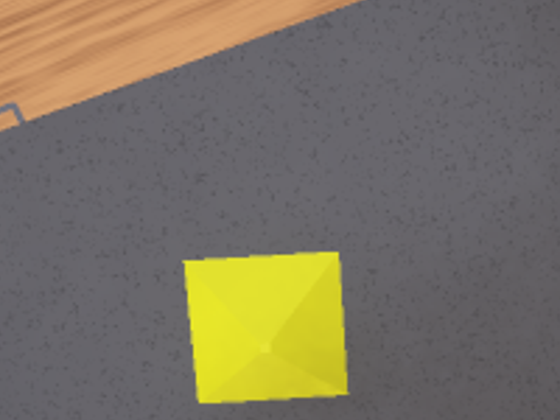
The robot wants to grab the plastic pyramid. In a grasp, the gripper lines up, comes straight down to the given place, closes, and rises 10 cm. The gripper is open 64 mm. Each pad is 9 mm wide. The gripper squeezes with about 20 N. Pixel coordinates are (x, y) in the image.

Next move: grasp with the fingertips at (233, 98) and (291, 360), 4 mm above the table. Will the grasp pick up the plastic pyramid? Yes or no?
No
